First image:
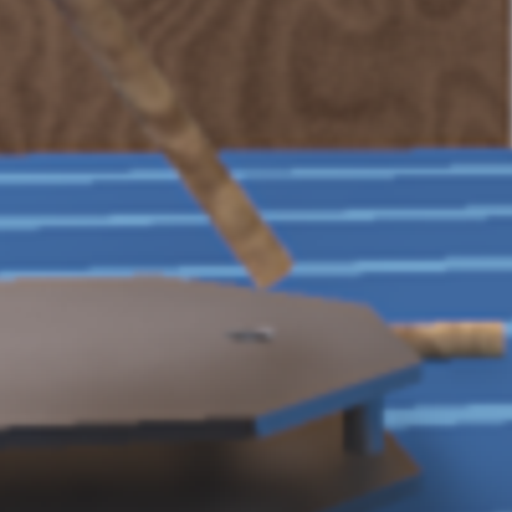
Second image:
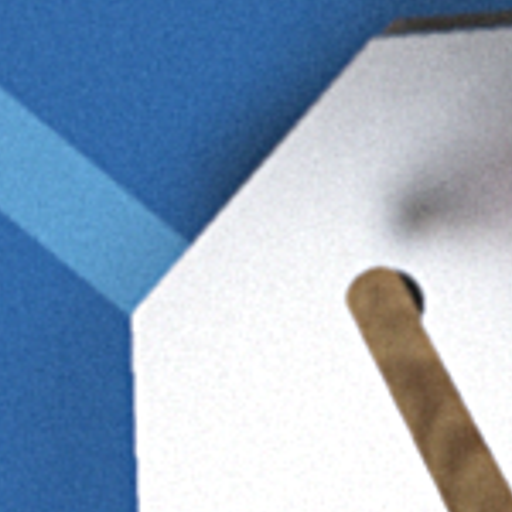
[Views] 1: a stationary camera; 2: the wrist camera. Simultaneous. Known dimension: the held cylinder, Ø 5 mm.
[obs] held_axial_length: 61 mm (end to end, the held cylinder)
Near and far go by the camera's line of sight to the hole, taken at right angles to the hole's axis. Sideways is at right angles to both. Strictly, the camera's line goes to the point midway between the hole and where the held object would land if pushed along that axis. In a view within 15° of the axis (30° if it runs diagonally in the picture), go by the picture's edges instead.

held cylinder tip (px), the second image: (371, 291)
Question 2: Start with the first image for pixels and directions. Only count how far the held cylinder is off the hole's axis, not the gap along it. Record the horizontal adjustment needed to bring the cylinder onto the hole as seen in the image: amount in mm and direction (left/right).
3.0 mm left
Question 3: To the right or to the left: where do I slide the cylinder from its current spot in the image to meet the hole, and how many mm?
To the left, 3.0 mm
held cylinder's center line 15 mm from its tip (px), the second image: (432, 408)
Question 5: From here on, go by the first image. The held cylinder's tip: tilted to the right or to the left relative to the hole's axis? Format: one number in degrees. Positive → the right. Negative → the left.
33.5
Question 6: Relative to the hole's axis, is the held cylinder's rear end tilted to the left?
yes
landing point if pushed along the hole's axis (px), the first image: (277, 338)
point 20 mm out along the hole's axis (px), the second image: (351, 388)
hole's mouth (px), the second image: (391, 304)
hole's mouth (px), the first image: (250, 334)
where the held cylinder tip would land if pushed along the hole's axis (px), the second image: (385, 265)
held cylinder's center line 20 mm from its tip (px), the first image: (174, 131)
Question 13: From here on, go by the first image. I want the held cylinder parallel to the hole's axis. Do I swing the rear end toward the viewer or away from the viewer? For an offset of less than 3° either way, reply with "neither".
away
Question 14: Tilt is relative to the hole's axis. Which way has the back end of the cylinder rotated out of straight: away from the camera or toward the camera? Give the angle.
Toward the camera, 8.9°
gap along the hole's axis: 7.5 mm
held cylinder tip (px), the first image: (275, 274)
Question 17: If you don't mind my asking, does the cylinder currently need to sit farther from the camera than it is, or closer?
farther
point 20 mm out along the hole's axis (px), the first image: (247, 162)
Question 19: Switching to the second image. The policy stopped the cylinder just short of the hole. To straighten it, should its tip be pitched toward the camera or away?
Its tip should be pitched away from the camera.
